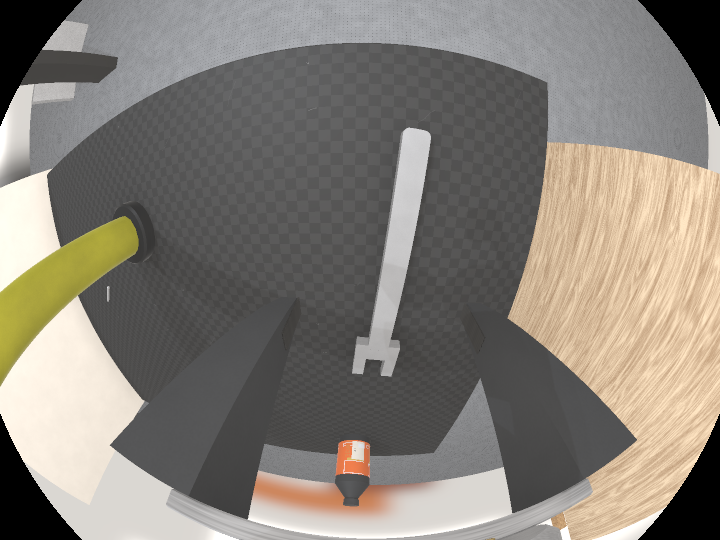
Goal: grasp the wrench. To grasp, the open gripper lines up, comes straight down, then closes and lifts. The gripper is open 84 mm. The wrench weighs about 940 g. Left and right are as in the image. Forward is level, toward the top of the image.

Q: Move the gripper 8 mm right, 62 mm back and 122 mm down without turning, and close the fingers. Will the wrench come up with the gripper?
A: Yes

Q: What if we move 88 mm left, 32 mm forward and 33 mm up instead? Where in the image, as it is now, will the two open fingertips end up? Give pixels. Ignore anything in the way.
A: [120, 274] and [254, 285]

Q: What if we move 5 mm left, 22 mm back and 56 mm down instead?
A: [315, 287] and [425, 291]

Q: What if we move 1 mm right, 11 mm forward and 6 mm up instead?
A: [296, 294] and [471, 299]

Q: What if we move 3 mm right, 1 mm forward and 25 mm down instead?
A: [315, 279] and [453, 284]
